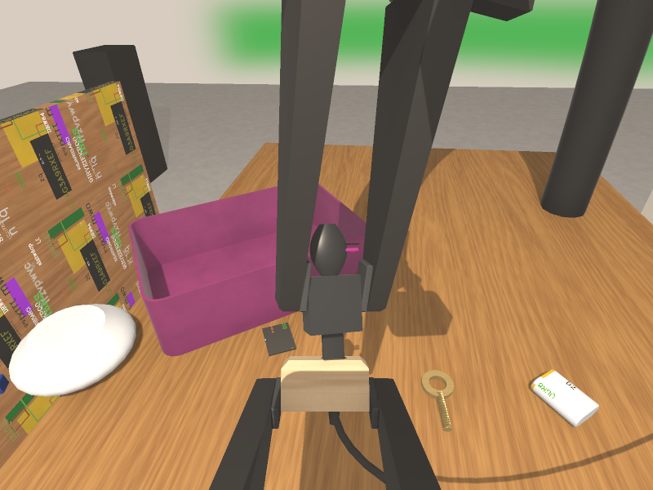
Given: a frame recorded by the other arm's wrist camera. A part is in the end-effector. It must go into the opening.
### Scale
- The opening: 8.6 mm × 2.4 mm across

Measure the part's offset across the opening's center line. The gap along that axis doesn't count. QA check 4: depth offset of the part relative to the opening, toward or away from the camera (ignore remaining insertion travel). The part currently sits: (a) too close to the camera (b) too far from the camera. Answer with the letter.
a
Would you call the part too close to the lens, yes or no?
Yes
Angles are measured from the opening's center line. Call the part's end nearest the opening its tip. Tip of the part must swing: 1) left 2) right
1
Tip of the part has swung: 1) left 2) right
2
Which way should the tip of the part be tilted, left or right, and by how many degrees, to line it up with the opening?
Left, 3 degrees
